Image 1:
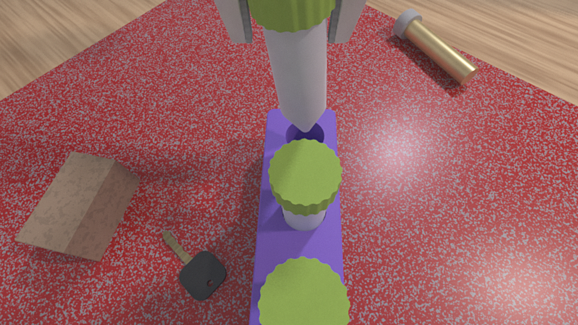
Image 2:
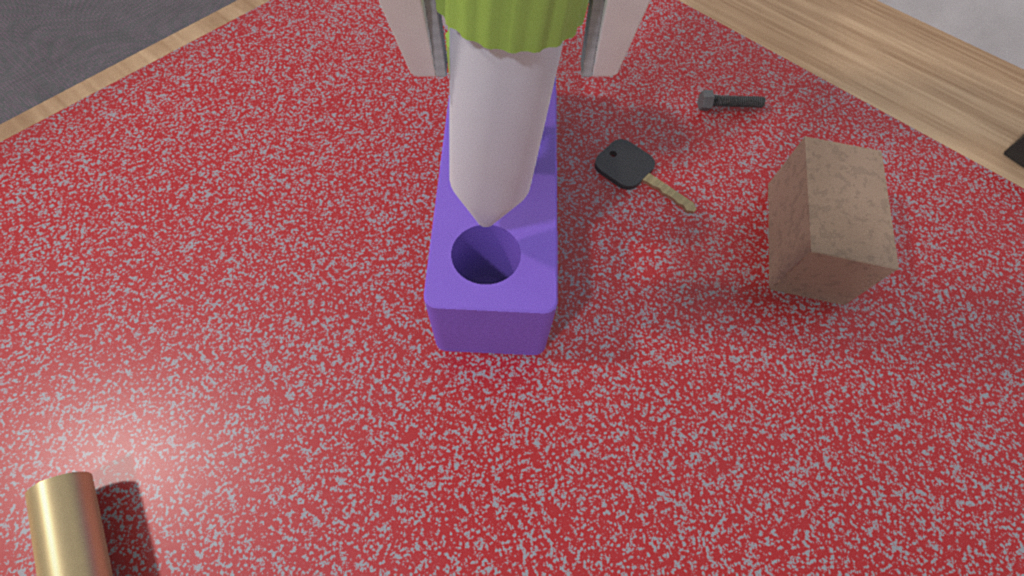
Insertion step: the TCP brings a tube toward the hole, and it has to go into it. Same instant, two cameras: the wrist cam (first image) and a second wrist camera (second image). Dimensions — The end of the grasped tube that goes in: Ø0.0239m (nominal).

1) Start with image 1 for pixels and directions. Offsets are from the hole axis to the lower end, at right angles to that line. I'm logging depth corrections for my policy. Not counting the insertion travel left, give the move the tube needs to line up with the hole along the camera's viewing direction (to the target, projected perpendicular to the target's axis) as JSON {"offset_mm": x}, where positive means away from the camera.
{"offset_mm": 4.2}

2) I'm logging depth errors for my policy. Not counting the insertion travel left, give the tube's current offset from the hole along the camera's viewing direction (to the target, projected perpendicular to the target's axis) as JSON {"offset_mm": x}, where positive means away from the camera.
{"offset_mm": -4.2}

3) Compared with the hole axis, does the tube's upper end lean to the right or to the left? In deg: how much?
4° left

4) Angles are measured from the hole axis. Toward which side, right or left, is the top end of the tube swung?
left

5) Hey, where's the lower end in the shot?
[305, 127]

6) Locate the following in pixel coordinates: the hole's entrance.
[304, 135]

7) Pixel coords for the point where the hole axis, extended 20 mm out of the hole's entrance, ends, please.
[305, 116]

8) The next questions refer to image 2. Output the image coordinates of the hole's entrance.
[486, 253]

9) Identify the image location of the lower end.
[485, 219]

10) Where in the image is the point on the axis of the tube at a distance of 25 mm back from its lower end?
[491, 170]

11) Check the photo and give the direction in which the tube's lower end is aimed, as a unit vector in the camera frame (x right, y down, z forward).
[-0.11, 0.45, 0.89]

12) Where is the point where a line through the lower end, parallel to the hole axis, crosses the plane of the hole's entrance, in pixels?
[486, 243]

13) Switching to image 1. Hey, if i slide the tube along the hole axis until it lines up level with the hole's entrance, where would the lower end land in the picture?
[305, 141]

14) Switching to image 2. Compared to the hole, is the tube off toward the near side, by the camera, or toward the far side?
Toward the far side, 4.2 mm.

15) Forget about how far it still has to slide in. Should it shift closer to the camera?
Yes
